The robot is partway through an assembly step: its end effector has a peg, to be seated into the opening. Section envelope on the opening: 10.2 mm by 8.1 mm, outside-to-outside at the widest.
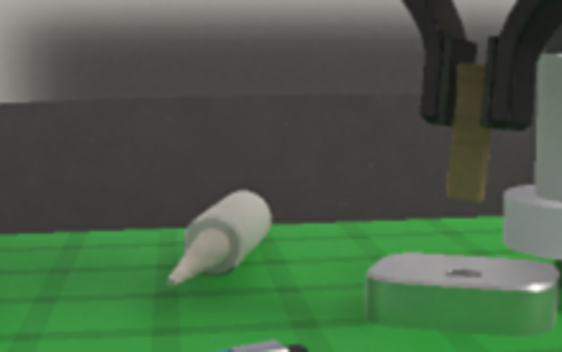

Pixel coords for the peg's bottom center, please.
(464, 197)
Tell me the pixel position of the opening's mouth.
(463, 273)
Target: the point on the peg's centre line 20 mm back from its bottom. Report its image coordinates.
(472, 120)
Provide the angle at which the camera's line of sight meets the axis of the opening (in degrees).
76°
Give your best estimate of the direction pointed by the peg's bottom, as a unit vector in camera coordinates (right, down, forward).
[-0.09, 0.97, 0.22]
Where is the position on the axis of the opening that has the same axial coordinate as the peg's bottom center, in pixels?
(465, 197)
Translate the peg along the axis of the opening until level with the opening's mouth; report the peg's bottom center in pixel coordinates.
(463, 273)
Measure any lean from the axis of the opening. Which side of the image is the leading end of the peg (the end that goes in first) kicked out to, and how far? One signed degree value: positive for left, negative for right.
5°
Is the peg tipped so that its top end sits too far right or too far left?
right
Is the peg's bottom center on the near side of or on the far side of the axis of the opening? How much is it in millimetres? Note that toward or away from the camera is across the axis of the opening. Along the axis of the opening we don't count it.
Can't tell exactly from this view: probably between 7 mm to the near side and 5 mm to the far side. I'd look again from closer, or from another side.
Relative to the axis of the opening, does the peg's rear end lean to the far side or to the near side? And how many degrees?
near side, 2°
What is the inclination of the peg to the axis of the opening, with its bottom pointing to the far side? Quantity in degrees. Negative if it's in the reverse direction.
2
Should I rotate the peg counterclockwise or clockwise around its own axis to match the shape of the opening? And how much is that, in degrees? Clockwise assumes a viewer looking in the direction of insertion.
Unclear from this view: probably between 16° clockwise and 16° counterclockwise. I'd look again from closer, or from another side.
